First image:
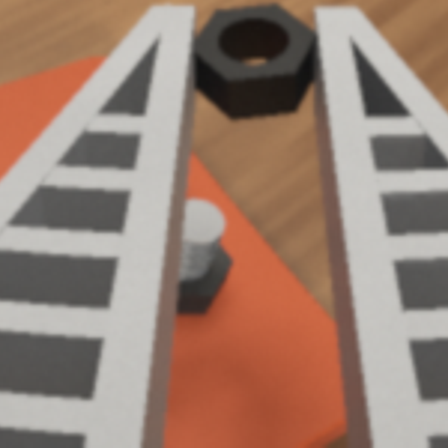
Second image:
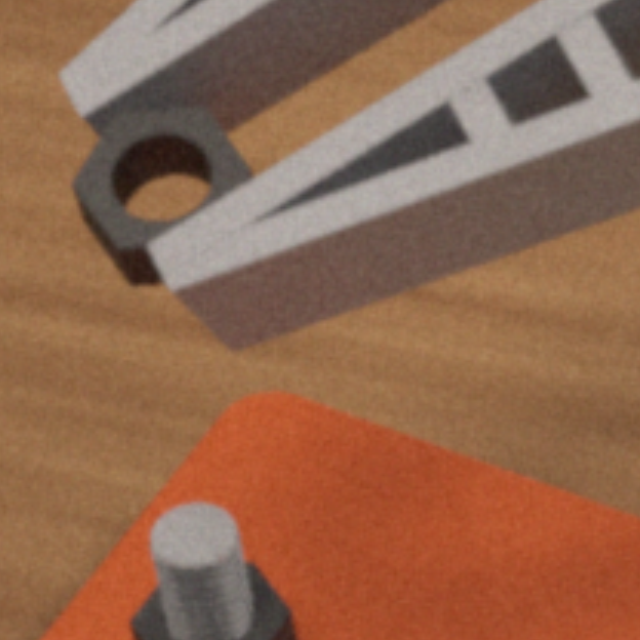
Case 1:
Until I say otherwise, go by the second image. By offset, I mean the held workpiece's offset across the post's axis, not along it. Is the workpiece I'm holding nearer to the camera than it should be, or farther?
It's farther than it should be.

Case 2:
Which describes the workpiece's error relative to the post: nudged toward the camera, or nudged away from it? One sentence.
It's nudged away from the camera.

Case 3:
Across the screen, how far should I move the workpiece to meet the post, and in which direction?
3.9 mm to the left

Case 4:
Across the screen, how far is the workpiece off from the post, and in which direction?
3.9 mm to the right

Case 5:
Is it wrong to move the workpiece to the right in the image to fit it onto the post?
Yes

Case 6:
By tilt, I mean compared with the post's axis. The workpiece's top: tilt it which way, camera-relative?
Away from the camera.

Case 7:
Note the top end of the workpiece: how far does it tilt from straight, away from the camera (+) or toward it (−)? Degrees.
-15°

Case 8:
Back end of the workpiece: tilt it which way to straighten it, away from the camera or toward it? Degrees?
Away from the camera, 15°

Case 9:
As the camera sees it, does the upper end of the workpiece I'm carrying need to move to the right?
Yes
